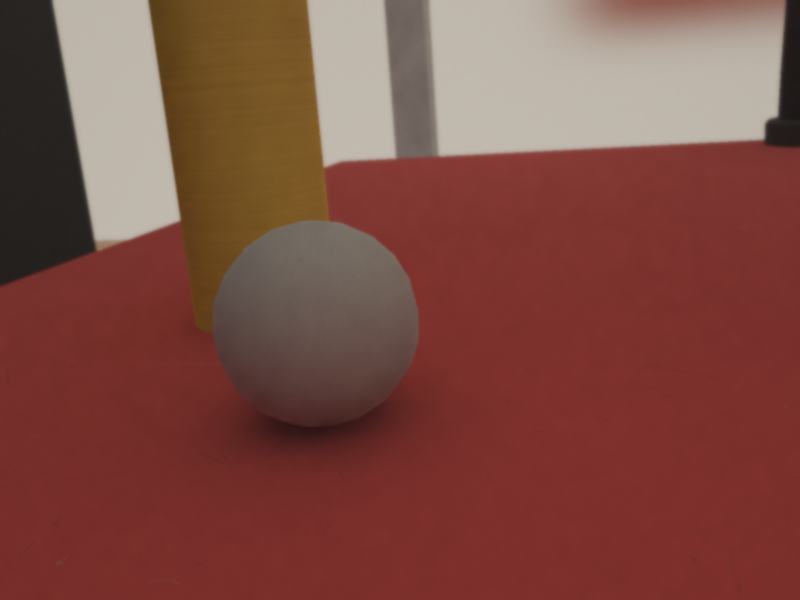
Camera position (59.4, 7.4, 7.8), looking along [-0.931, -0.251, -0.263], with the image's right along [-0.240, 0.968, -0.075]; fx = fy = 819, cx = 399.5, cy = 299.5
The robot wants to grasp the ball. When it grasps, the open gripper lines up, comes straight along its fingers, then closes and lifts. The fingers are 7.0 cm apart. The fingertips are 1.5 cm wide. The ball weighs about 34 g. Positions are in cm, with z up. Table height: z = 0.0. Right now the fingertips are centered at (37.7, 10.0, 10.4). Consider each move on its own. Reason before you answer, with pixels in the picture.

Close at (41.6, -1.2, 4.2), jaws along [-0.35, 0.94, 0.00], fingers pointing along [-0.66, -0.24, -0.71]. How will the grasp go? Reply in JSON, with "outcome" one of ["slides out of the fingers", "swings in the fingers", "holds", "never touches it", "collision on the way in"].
Open fingertips: (95, 255) and (387, 227)
Their height above the table: 4.2 cm
Way in: clear.
The fingers overlap it by 1.5 cm from their tips.
They meet a corner or a slope.
That's too steep for friction to hold.
Answer: {"outcome": "slides out of the fingers"}

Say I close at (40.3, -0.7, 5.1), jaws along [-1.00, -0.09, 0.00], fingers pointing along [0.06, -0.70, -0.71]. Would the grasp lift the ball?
Open fingertips: (231, 220) and (315, 177)
Their height above the table: 5.1 cm
Way in: clear.
The fingers overlap it by 0.1 cm from their tips.
They only catch its edge, so the first finger pushes it aside.
Answer: No

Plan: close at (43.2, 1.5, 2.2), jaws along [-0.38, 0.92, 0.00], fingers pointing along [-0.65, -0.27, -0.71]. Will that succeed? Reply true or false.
Open fingertips: (176, 365) and (492, 327)
Their height above the table: 2.2 cm
Way in: clear.
The fingers overlap it by 1.6 cm from their tips.
Width at the pads: 4.3 cm
Once gripped, the pads press on it about 20° from head-on.
Weight: about 34 g
Center of mass: (317, 323)
The pads can hold that.
Answer: true
